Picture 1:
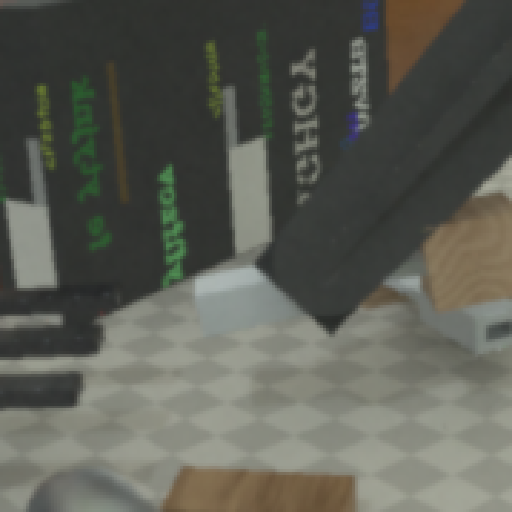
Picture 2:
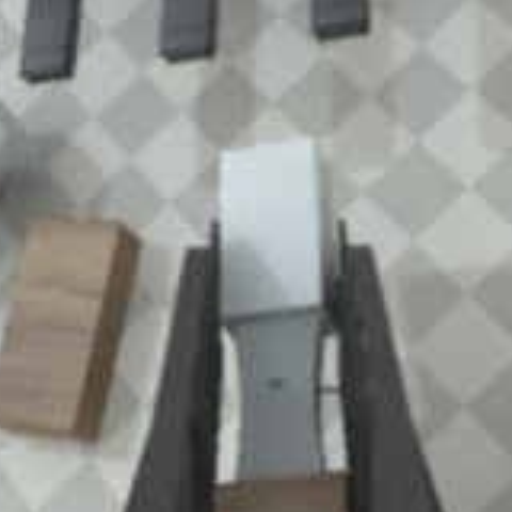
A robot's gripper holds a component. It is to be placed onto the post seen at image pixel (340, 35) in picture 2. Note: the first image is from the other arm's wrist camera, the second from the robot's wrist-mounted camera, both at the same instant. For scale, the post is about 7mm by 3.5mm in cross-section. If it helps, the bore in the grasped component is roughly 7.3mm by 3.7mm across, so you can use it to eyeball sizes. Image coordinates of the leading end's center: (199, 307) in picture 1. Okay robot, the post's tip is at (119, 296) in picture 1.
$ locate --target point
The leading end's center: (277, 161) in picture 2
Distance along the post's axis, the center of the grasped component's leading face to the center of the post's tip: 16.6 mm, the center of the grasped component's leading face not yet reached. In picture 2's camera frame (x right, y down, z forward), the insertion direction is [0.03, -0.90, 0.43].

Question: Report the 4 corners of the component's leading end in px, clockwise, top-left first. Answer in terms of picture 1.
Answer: (194, 277), (204, 319), (204, 338), (193, 295)
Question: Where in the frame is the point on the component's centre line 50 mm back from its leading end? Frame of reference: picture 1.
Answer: (458, 252)
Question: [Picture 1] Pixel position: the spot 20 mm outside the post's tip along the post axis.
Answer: (220, 292)
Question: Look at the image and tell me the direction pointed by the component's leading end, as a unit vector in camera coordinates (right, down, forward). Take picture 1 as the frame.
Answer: [-0.97, 0.20, 0.11]
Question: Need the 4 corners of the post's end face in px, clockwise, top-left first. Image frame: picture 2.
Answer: (310, 33), (362, 25), (369, 37), (318, 45)
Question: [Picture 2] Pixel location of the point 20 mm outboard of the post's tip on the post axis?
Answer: (339, 181)
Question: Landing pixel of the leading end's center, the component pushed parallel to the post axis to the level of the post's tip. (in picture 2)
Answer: (280, 44)
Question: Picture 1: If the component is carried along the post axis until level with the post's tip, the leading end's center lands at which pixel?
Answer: (113, 311)
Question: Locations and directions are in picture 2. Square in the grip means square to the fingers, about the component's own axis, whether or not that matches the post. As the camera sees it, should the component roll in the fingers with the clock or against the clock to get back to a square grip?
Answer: with the clock
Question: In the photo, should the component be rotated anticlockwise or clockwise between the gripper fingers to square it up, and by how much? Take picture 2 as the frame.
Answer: It should be rotated 15° clockwise between the fingers.
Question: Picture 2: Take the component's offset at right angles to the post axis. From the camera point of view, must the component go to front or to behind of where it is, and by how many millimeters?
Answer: To front, 2.5 mm
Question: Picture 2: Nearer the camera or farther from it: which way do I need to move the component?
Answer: Nearer the camera.
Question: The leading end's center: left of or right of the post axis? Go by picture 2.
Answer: left
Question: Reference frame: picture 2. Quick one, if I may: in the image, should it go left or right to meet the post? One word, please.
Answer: right
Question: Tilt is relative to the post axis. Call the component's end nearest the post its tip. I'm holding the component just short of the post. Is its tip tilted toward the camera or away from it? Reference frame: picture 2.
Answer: Away from the camera.
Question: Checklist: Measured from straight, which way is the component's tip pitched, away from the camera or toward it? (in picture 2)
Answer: The tip is pitched 10° away from the camera.
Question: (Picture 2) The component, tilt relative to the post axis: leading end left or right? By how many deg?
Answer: left, 2°
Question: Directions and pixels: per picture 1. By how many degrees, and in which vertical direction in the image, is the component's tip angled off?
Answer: 10° down
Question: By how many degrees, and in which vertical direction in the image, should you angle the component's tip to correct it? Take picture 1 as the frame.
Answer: 10° up
